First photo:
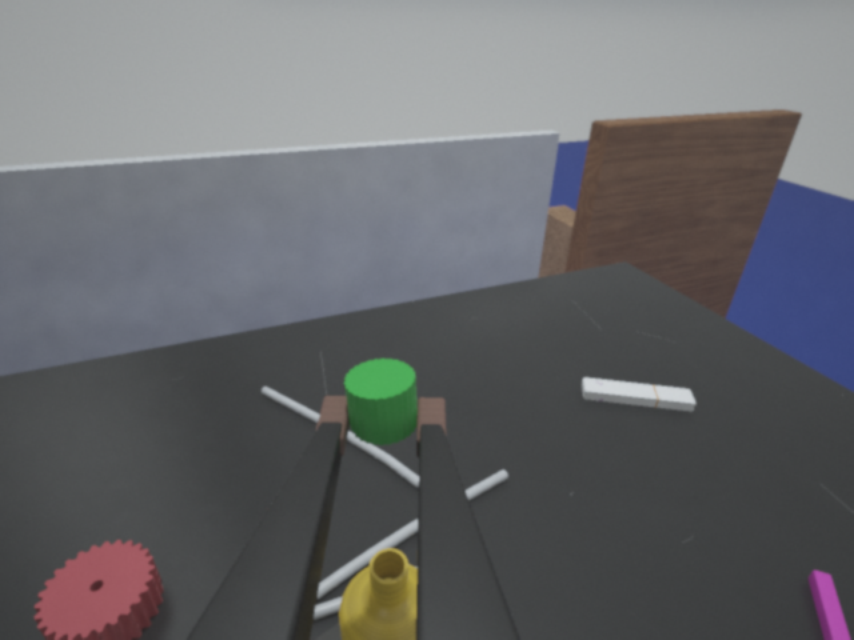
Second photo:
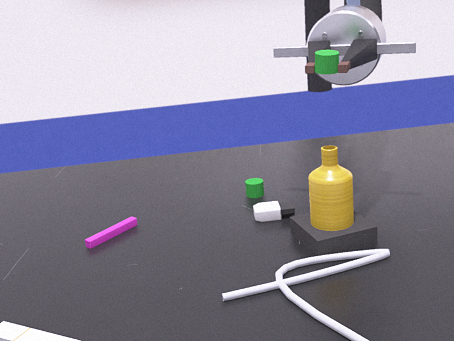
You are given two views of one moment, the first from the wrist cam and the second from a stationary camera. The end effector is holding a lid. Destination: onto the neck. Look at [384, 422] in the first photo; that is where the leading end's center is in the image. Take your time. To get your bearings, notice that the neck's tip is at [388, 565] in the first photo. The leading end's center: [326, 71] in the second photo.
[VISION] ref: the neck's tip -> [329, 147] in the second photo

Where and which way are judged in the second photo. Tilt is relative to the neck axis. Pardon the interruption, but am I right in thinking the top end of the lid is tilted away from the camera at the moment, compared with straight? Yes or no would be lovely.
No

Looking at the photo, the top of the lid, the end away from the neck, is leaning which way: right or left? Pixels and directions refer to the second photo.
right

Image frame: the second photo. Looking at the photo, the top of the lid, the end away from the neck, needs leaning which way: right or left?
left

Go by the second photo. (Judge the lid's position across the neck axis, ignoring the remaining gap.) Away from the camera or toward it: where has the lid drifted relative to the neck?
Toward it

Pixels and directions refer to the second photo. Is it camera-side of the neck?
Yes.

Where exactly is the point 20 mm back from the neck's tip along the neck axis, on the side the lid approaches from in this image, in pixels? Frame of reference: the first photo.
[387, 529]

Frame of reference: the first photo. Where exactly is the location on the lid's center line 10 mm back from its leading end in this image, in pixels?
[381, 394]

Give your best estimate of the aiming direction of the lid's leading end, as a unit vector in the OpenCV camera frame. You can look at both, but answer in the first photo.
[0.04, 0.88, 0.47]

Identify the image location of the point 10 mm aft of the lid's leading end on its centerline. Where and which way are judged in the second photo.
[326, 59]

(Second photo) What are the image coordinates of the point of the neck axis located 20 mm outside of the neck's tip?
[328, 125]

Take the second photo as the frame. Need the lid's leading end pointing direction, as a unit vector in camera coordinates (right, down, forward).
[0.04, 0.91, 0.40]

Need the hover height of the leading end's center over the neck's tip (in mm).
68

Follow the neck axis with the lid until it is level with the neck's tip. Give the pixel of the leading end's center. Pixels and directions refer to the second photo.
[329, 147]

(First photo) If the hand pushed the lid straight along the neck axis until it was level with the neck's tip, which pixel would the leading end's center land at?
[387, 563]

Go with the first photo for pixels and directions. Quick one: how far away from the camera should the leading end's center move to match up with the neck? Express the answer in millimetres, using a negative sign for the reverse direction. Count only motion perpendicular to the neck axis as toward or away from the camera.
-1

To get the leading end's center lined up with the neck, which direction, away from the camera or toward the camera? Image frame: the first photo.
Toward
